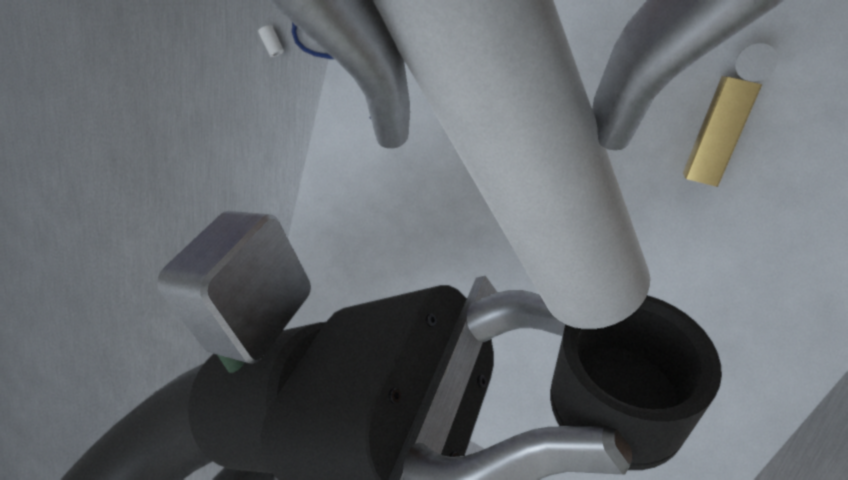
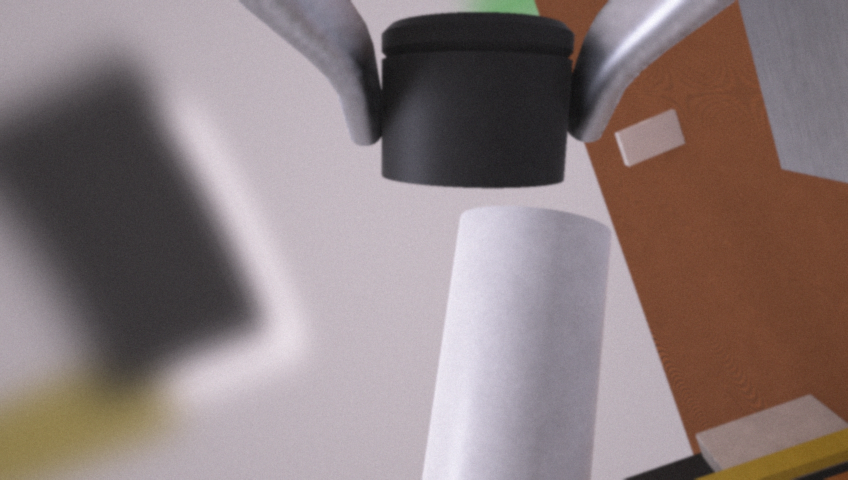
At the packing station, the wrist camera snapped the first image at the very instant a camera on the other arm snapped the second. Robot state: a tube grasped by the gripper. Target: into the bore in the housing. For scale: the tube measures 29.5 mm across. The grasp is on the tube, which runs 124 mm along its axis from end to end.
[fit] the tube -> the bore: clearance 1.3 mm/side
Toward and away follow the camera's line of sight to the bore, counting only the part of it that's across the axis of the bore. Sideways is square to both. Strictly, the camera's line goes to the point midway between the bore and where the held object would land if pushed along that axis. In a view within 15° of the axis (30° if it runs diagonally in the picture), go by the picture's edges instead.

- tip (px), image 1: (594, 284)
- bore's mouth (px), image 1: (639, 349)
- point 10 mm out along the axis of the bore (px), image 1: (648, 327)
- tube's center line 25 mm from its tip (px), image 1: (567, 225)
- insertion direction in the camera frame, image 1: [0.05, 0.72, 0.69]
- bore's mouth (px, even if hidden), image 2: (471, 175)
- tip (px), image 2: (533, 227)
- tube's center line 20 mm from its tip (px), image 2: (521, 327)
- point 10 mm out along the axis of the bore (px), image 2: (469, 219)
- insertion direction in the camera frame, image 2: [0.02, -0.98, -0.21]
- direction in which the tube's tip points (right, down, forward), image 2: [0.16, -0.97, 0.20]
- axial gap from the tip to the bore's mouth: 0.83 cm
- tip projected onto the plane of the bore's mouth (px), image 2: (536, 185)
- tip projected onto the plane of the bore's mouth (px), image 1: (589, 302)
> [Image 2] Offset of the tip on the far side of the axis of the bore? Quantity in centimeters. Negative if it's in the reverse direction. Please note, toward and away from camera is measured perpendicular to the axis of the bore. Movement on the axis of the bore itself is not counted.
-1.35
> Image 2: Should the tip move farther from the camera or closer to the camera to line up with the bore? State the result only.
farther
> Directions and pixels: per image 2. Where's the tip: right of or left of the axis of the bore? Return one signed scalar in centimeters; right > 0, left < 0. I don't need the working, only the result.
1.35
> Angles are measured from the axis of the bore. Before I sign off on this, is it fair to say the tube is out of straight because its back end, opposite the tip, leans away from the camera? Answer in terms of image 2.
No
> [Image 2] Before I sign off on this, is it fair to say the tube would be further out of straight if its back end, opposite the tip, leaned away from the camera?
No
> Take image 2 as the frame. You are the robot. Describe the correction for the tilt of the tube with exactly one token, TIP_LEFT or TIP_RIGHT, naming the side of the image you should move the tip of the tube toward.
TIP_LEFT
